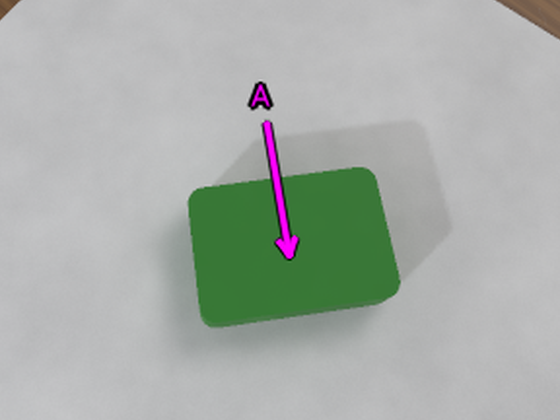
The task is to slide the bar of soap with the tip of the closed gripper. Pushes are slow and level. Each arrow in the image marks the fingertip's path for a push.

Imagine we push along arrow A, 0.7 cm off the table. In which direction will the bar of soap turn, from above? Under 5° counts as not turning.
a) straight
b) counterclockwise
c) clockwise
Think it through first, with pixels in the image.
The push goes from [266, 123] to [289, 255].
In the image, it goes mostly down.
The center of mass is at [288, 246].
The push's line passes through the center of mass.
Pushing down, through the center of mass, slides it with almost no turn.
Answer: a
